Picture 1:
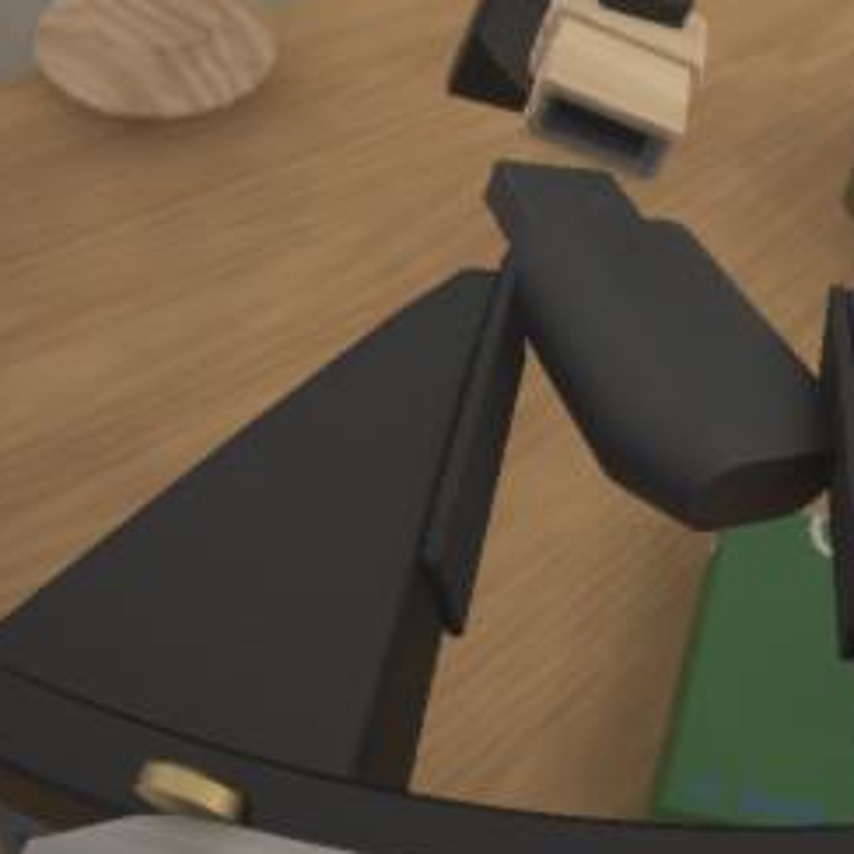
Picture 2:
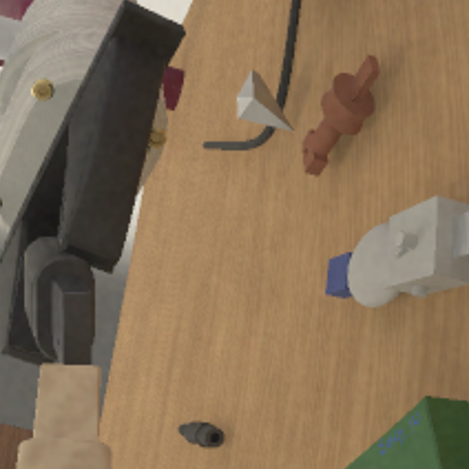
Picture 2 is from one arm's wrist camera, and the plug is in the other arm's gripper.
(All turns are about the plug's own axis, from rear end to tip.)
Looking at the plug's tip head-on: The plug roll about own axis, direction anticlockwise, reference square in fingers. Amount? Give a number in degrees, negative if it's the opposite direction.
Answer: 22.4
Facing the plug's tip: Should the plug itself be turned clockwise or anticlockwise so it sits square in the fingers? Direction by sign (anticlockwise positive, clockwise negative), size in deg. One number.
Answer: -22.4
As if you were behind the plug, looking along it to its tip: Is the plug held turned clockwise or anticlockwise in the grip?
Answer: Clockwise
